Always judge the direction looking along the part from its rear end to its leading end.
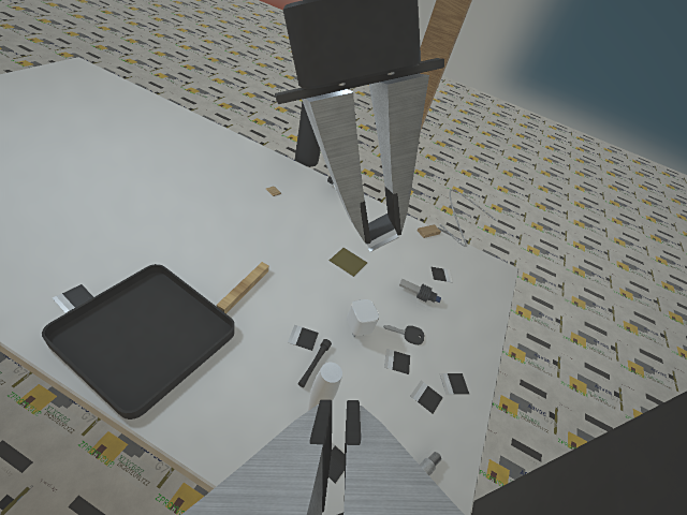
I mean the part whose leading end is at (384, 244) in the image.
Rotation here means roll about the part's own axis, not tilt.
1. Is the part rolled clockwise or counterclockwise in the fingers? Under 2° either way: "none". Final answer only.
Clockwise

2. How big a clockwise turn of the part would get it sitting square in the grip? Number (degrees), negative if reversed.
-21
